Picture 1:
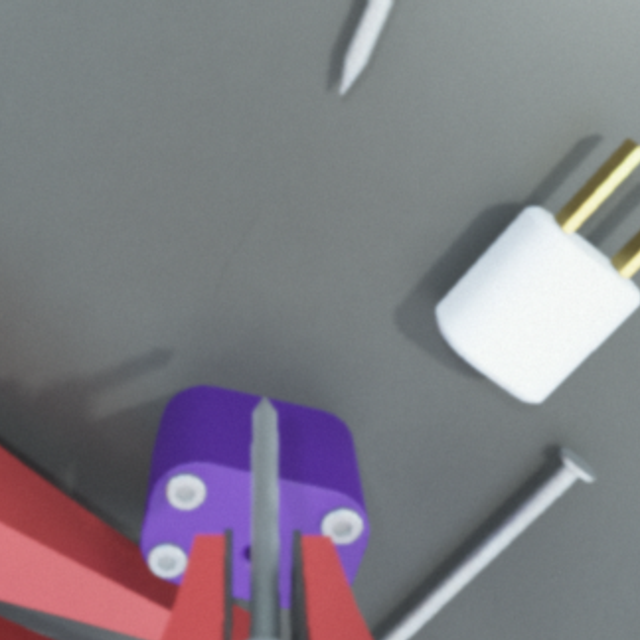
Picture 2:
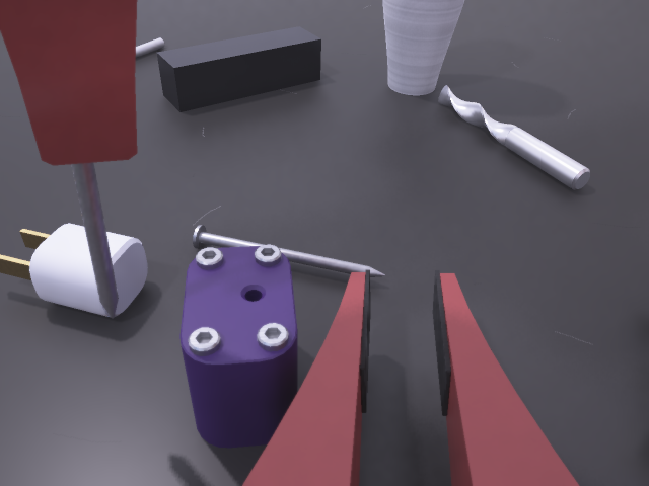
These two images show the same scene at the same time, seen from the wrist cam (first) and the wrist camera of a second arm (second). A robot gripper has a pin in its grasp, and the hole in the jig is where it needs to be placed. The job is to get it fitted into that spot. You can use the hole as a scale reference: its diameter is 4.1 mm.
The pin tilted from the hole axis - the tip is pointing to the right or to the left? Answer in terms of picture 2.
Left

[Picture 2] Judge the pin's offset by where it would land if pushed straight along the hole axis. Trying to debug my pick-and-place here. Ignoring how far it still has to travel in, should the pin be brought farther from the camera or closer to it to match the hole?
Farther

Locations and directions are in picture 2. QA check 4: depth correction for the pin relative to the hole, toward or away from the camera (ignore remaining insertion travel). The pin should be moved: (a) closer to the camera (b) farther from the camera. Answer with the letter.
b

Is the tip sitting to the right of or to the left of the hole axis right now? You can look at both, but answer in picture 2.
Left

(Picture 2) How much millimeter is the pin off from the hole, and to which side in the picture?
31.3 mm to the left
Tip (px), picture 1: (264, 398)
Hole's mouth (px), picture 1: (255, 557)
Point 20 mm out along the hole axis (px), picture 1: (257, 625)
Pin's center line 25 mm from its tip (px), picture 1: (264, 483)
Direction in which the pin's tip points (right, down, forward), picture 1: [0.11, -0.54, 0.83]
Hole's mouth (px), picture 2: (253, 292)
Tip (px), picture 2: (112, 317)
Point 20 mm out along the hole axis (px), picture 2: (248, 224)
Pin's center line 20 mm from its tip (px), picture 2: (98, 246)
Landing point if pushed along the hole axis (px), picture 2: (113, 321)
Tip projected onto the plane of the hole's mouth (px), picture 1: (264, 395)

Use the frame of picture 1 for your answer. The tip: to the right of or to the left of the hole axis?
Right

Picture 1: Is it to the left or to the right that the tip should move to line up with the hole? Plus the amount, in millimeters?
2.2 mm left
